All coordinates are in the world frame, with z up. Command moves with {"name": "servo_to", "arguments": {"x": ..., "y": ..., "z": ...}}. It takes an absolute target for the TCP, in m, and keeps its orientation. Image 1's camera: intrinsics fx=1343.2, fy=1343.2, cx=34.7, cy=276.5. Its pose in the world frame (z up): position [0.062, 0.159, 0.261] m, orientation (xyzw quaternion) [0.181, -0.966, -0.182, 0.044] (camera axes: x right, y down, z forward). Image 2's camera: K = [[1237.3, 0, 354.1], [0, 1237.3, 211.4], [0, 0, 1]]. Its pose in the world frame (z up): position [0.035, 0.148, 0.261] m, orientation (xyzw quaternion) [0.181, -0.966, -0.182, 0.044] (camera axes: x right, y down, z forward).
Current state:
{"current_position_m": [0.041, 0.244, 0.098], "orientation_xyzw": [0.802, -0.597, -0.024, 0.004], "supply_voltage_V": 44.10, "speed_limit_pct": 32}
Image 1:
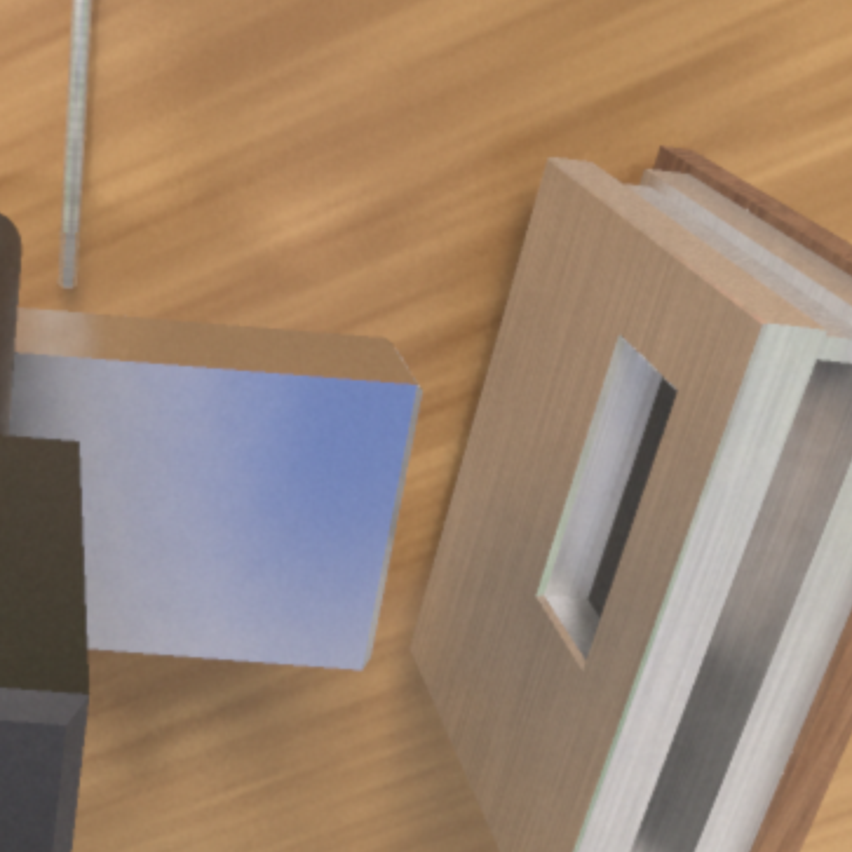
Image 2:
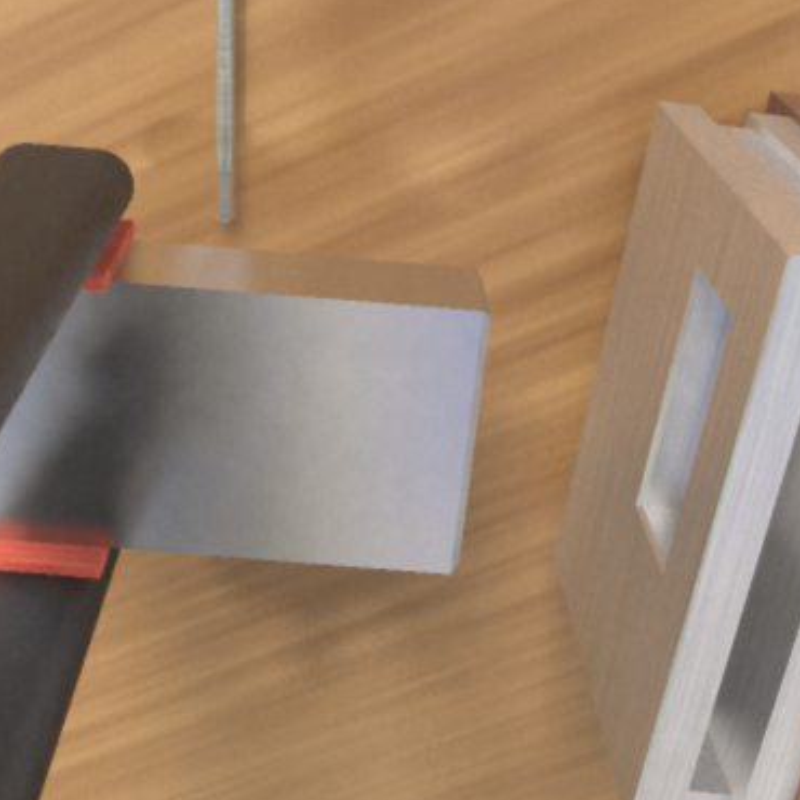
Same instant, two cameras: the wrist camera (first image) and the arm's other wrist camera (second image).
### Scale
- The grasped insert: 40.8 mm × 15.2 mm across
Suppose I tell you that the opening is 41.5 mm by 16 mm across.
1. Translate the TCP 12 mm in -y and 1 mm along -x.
{"name": "servo_to", "arguments": {"x": 0.040, "y": 0.232, "z": 0.098}}
